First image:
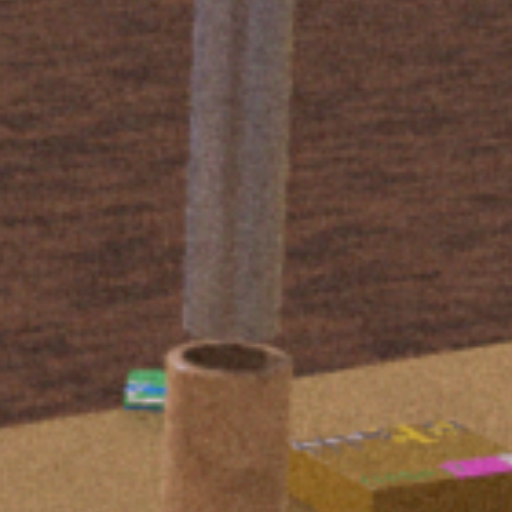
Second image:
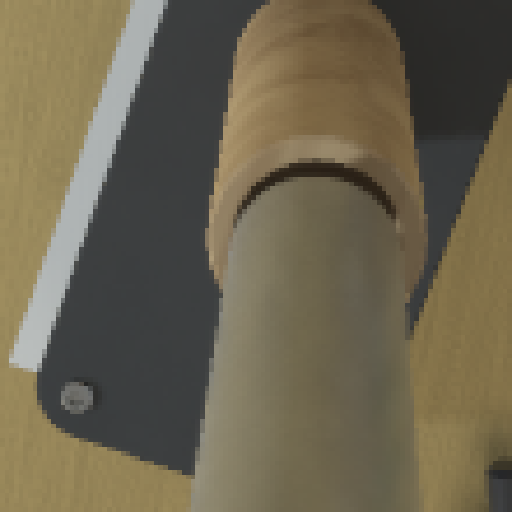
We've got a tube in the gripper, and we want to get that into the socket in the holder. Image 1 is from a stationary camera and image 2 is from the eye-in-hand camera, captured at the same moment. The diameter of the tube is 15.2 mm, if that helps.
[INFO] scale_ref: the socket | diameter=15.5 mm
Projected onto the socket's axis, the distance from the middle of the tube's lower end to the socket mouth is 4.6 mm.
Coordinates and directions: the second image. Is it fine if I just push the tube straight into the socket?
Yes. It's lined up and straight, so slide it straight in.
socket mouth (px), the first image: (230, 357)
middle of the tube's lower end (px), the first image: (231, 328)
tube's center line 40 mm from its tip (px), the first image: (241, 79)
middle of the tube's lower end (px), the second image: (315, 258)
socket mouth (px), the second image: (317, 241)
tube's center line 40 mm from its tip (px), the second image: (308, 443)
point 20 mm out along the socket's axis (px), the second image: (316, 320)
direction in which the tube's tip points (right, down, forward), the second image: [0.07, -0.21, 0.97]
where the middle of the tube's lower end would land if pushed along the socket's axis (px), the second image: (315, 241)
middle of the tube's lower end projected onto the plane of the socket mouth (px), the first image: (229, 357)
